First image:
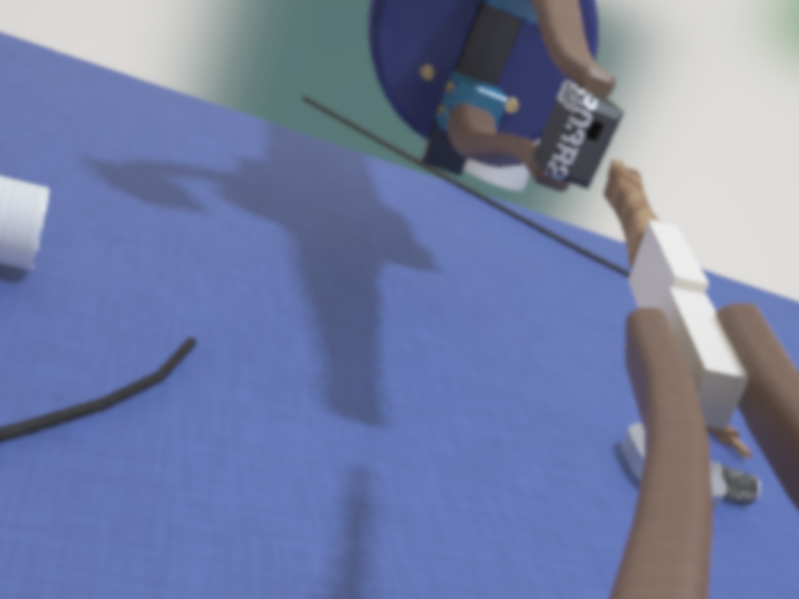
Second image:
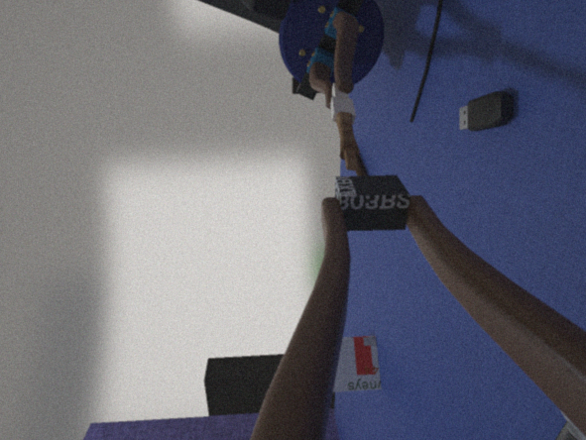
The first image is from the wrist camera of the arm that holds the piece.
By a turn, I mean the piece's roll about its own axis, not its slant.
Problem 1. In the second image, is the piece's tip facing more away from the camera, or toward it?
toward
